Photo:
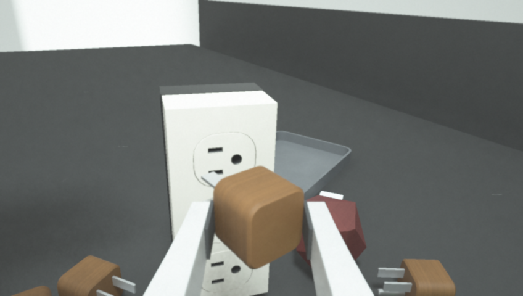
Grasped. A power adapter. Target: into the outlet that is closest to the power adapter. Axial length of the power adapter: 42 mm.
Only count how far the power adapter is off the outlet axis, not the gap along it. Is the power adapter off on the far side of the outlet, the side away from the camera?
No
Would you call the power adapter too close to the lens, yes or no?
Yes
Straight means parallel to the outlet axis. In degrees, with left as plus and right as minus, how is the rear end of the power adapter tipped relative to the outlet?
-19°
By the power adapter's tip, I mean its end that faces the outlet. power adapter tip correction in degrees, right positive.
19
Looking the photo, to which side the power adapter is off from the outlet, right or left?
Left
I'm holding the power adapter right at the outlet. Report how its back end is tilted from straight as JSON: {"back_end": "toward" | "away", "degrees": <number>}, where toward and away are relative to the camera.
{"back_end": "away", "degrees": 8}
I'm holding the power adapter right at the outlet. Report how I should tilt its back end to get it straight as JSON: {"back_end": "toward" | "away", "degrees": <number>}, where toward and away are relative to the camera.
{"back_end": "toward", "degrees": 8}
